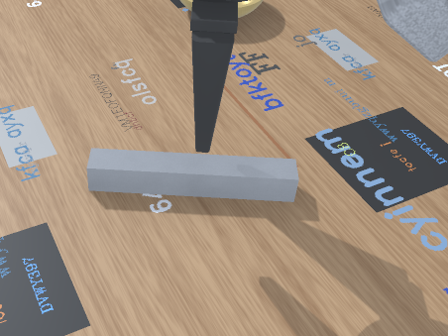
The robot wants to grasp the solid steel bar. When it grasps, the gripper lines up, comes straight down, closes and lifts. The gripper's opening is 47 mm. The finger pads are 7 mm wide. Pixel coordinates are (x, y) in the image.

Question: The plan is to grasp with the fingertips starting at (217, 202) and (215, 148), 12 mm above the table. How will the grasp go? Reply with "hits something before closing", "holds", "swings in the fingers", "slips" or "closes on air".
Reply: holds
